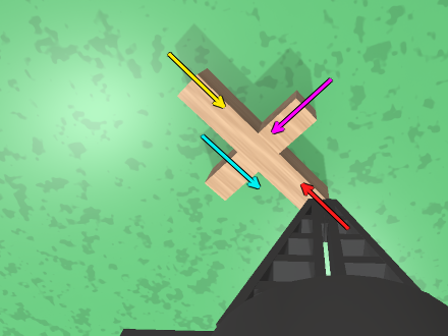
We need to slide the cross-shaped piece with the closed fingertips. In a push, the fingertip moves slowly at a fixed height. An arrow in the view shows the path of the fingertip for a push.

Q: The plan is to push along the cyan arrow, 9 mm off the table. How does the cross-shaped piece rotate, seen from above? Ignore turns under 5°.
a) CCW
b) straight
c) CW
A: a
